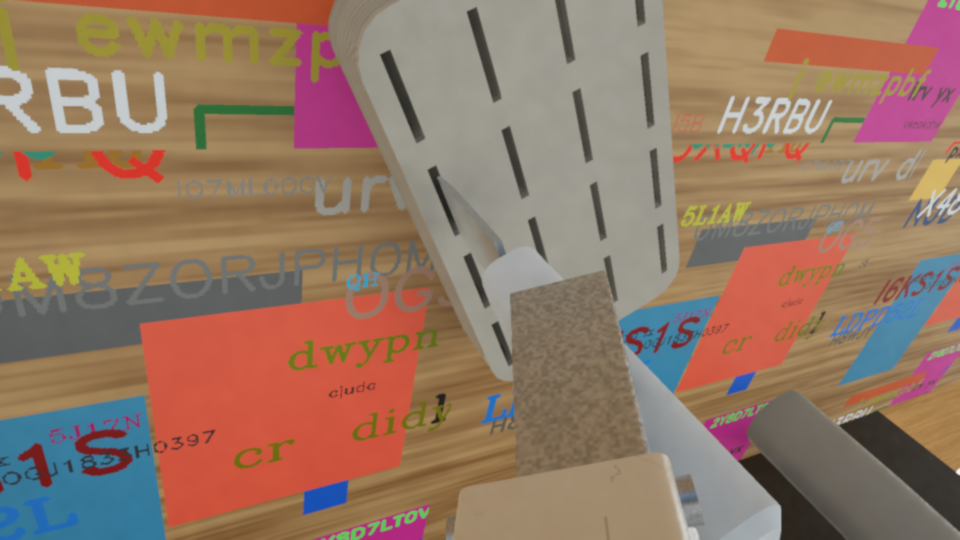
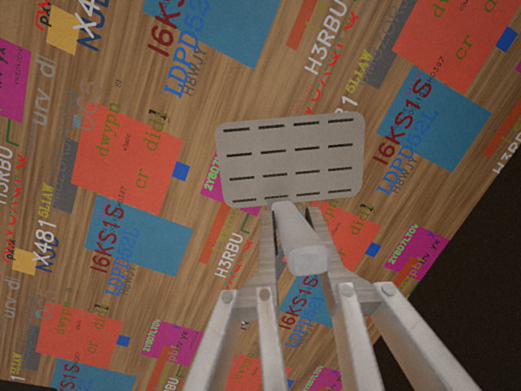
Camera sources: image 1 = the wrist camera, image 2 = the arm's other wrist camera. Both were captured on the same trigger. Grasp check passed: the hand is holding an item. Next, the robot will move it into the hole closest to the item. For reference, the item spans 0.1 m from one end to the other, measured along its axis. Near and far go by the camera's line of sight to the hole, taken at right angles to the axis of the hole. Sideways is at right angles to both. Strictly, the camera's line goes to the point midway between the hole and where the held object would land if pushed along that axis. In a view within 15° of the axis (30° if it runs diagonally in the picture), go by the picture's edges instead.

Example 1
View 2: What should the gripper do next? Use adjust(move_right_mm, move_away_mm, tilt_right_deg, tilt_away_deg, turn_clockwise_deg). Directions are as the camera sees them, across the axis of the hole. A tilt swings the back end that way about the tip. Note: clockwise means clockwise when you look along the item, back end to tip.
adjust(0.1, 0.1, 0, 0, 0)
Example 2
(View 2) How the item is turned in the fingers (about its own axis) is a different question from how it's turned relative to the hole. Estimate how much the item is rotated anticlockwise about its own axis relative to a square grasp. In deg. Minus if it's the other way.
-1
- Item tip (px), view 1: (451, 208)
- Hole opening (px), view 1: (446, 202)
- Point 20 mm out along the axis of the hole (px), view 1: (480, 243)
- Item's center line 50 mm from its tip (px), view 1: (556, 332)
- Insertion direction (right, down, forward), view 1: [-0.44, -0.55, 0.71]
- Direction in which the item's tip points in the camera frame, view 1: [-0.44, -0.55, 0.72]
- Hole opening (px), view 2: (276, 197)
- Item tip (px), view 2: (276, 198)
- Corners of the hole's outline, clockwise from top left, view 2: (264, 197), (288, 194), (288, 197), (264, 199)
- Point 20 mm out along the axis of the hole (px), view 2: (279, 203)
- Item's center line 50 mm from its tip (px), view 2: (287, 218)
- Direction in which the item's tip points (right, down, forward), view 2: [-0.05, -0.25, 0.97]
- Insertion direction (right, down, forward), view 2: [-0.05, -0.24, 0.97]
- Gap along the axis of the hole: 3.4 mm
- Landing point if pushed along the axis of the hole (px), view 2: (276, 197)
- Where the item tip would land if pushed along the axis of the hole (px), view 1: (445, 202)
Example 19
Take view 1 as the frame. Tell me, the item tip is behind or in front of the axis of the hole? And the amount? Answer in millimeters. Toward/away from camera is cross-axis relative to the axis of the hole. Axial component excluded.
In front, 0.2 mm
